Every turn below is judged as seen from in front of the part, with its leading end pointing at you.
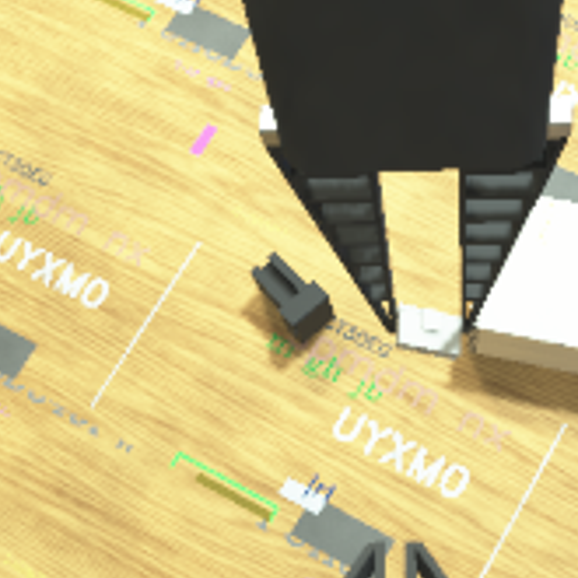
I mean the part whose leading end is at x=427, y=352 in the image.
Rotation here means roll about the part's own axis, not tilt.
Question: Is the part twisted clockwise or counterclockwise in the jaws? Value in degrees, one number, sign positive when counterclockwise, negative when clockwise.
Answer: -26
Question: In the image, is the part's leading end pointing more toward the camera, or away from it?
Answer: toward
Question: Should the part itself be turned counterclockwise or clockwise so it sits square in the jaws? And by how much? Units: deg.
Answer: 26° counterclockwise
